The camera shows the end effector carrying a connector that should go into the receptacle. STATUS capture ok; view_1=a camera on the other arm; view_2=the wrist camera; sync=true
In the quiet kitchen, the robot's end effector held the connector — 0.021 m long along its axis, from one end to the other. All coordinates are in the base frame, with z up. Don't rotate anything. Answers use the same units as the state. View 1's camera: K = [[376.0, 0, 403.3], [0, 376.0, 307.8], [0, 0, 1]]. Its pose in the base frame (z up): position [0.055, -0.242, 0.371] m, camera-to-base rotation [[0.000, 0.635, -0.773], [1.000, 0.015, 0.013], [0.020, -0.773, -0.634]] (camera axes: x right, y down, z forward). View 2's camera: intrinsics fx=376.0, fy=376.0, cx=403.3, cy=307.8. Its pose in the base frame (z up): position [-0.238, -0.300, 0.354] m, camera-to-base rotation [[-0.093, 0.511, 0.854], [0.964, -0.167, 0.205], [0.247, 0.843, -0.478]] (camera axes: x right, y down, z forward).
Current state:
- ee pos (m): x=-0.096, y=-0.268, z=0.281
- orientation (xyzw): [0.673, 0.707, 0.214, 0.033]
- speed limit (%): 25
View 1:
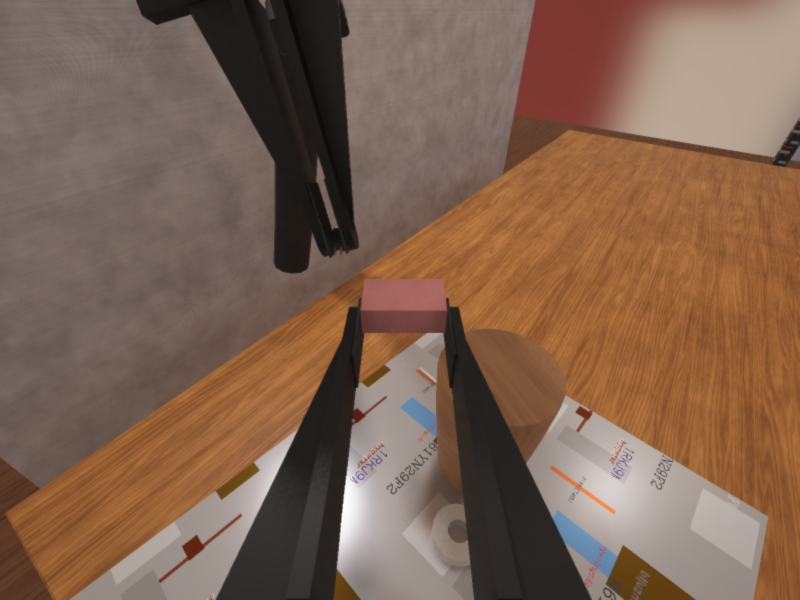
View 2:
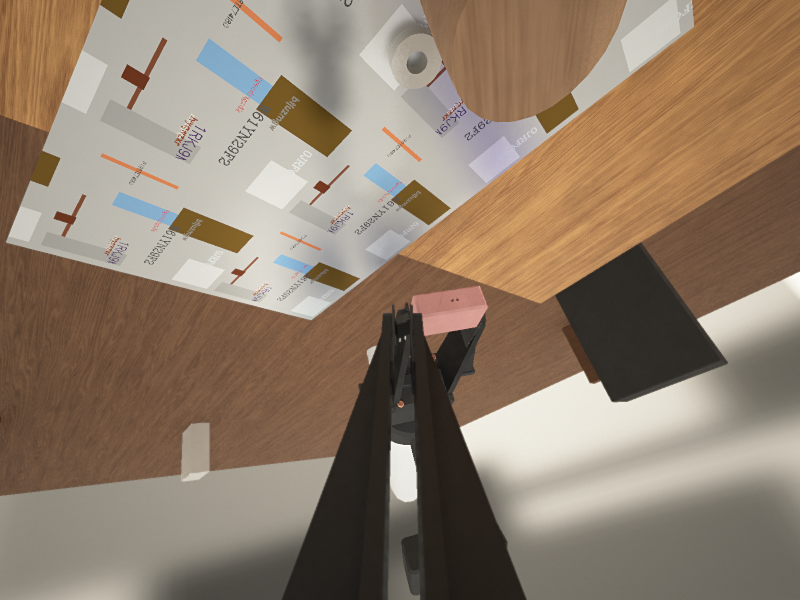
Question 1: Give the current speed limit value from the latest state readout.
25%

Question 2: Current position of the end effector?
x=-0.096, y=-0.268, z=0.281

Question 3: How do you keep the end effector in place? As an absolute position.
x=-0.096, y=-0.268, z=0.281
